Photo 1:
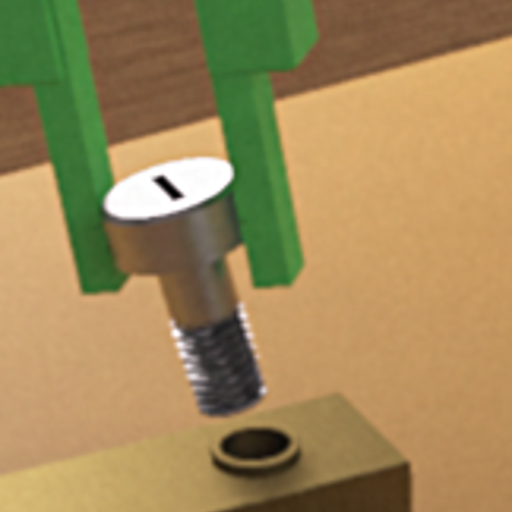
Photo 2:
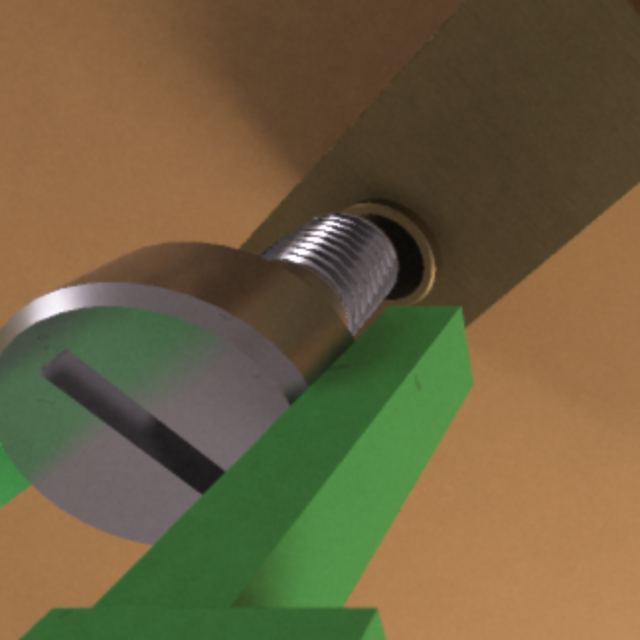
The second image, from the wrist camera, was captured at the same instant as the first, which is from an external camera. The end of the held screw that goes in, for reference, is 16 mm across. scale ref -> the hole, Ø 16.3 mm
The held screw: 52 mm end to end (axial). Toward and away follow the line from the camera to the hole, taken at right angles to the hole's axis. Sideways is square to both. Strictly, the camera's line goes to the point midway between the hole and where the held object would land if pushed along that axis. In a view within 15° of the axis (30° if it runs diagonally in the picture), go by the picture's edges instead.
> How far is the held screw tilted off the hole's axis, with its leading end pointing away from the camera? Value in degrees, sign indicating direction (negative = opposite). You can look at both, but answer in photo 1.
-3
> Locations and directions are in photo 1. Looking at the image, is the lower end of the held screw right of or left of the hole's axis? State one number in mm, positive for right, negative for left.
-4.2
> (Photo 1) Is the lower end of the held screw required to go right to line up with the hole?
Yes
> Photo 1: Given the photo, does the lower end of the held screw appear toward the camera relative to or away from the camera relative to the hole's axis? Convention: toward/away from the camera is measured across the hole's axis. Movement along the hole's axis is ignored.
Toward
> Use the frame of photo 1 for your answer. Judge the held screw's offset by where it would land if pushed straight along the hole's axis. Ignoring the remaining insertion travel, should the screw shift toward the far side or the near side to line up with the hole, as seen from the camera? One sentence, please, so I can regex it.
It should shift toward the far side.
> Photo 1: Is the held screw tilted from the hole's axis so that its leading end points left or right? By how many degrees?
Right, 12°
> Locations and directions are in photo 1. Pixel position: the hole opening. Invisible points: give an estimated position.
(255, 444)
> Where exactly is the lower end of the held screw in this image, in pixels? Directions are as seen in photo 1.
(233, 401)
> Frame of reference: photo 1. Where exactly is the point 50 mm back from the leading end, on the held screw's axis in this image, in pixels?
(170, 196)
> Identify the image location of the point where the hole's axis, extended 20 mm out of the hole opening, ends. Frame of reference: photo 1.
(250, 364)
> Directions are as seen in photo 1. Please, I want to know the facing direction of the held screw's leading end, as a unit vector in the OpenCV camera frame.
[0.22, 0.89, 0.40]
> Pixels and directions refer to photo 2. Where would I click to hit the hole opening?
(380, 258)
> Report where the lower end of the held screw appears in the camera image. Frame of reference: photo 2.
(348, 258)
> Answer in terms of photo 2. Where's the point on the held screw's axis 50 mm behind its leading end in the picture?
(165, 425)
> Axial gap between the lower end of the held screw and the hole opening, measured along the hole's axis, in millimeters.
12.9 mm
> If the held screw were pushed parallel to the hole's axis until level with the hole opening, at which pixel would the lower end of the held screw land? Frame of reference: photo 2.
(389, 233)
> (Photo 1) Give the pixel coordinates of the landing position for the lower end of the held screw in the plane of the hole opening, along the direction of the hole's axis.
(236, 453)
